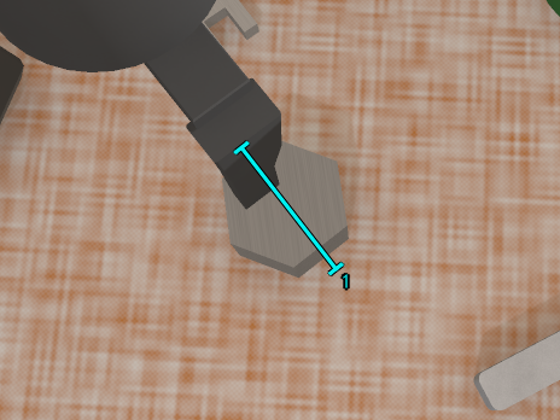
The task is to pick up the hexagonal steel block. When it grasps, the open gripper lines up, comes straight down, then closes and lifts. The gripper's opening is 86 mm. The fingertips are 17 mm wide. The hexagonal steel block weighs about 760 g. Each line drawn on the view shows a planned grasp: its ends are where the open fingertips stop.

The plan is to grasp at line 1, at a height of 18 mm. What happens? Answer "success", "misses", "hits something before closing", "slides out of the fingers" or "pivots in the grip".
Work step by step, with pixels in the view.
Open fingertips: (241, 147) and (335, 268)
Way in: clear.
The fingers overlap it by 12 mm from their tips.
Width at the pads: 61 mm
Once gripped, the pads press on it head-on.
Weight: about 760 g
Center of mass: (287, 209), 1 mm horizontally from the middle of where it's gripped
The pads can hold that.
Answer: success
